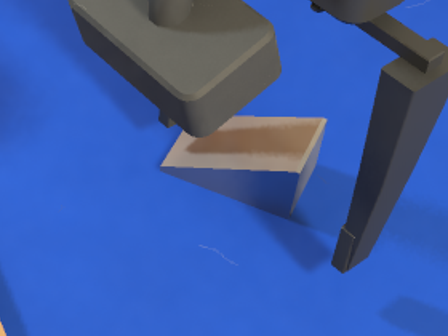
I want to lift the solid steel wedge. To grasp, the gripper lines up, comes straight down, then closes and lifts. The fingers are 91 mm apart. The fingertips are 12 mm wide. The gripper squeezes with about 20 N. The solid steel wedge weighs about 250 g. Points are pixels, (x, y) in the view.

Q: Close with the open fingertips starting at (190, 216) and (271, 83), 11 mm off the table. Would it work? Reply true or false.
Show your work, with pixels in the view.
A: Way in: clear.
The fingers overlap it by 5 mm from their tips.
Width at the pads: 35 mm
Once gripped, the pads press on it head-on.
Weight: about 250 g
Center of mass: (258, 158), 11 mm horizontally from the middle of where it's gripped
The pads can hold that.
Answer: true
